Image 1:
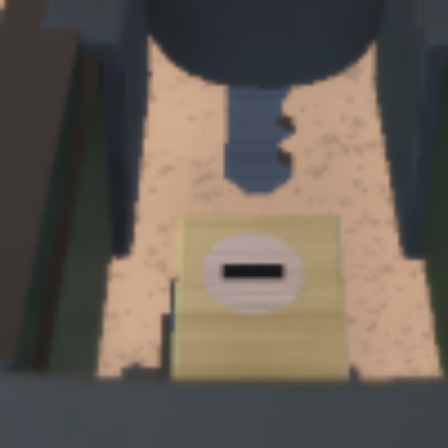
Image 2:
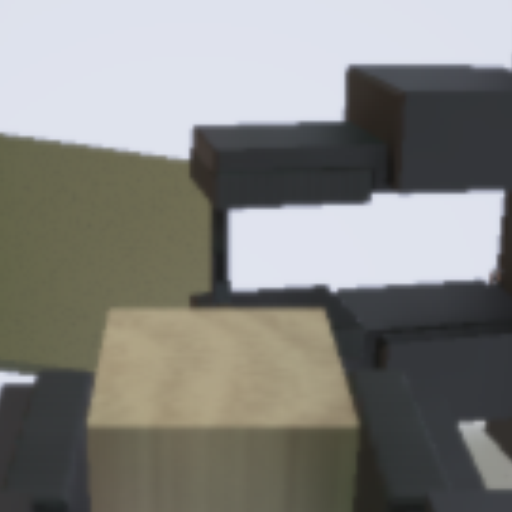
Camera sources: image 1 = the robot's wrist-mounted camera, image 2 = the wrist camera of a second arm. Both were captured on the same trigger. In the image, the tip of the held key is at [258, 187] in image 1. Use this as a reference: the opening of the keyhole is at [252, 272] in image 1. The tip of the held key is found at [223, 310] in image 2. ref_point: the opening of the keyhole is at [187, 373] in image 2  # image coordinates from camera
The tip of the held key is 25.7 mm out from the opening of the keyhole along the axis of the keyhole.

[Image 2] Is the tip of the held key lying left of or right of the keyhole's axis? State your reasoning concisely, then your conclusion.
Tip at [223, 310], keyhole at [187, 373]
Gap along the axis ≈ 25.7 mm
Pushed straight in, it lands at [228, 374]
Its miss has a component of 40.7 px right
Scale that way ≈ 6.77 px/mm
Offset = 40.7 / 6.77 = 6.0 mm
So: right
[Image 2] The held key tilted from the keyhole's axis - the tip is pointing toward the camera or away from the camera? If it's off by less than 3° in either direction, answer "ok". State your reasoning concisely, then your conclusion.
Tip at [223, 310]
30 mm back along its center line: [219, 253]
If it were straight, that would be at [219, 253]
The difference has a component of 0.0 px away from the camera
At about 4.83 px/mm, that's 0.0 / 4.83 = 0.0 mm
Its tail end leans asin(0.0 / 30) = 0° that way
So: ok
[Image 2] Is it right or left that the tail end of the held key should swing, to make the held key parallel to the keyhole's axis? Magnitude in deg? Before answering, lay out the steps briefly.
Tip at [223, 310]
30 mm back along its center line: [219, 253]
If it were straight, that would be at [219, 253]
The difference has a component of 0.0 px right
At about 5.1 px/mm, that's 0.0 / 5.1 = 0.0 mm
Its tail end leans asin(0.0 / 30) = 0° that way
So: 0°
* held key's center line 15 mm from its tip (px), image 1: [261, 101]
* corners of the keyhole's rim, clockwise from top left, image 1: [221, 264], [284, 264], [284, 280], [221, 280]
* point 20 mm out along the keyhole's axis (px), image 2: [188, 321]
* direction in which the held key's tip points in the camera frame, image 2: [0.00, 0.40, -0.91]
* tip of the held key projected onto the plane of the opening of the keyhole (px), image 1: [254, 307]
